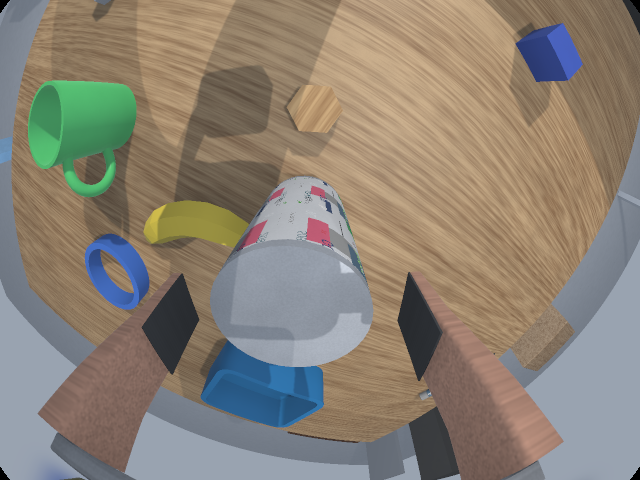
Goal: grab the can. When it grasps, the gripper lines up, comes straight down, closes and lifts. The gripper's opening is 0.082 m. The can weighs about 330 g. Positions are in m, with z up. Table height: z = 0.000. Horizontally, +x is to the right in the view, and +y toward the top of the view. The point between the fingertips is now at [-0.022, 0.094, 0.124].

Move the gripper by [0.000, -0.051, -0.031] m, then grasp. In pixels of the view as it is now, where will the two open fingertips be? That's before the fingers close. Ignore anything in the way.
[235, 330] and [371, 330]

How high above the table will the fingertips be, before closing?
0.093 m

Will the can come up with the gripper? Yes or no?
No

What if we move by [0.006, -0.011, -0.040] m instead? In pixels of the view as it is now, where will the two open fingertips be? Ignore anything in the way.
[236, 267] and [388, 266]

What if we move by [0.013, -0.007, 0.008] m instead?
[218, 328] and [435, 323]
